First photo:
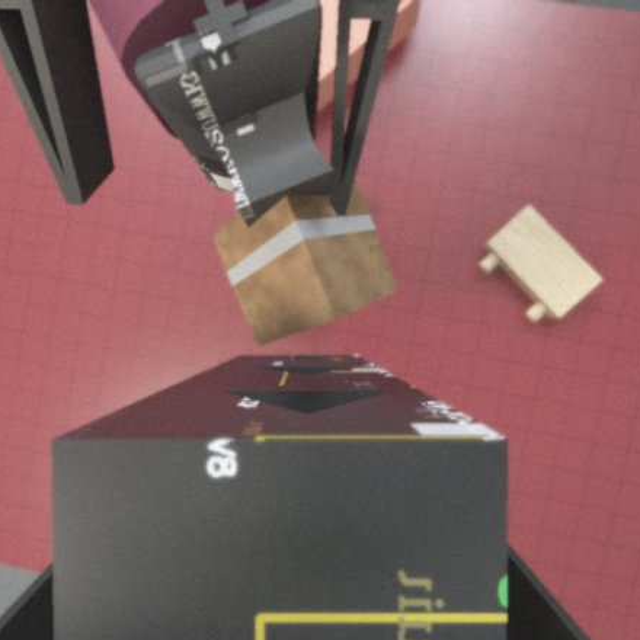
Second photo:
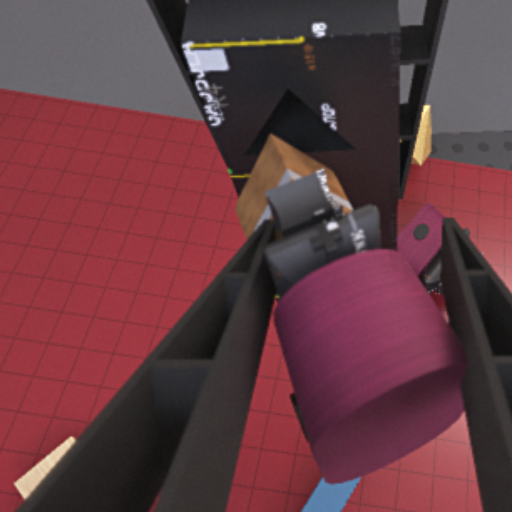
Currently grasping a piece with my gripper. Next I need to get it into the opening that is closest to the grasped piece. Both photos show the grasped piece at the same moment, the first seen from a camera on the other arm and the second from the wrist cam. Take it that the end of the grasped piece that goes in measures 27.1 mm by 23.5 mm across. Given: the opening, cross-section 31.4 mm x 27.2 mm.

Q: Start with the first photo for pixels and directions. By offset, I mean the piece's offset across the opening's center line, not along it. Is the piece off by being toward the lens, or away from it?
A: Toward the lens, 2.2 mm.

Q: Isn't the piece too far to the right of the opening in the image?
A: Yes

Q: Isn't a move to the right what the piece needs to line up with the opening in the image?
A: No

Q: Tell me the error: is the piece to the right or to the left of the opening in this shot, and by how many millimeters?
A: To the right, 3.9 millimeters

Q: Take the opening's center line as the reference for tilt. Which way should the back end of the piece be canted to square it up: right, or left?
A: It should be canted right.

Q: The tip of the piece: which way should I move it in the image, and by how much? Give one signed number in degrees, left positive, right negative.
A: 22°
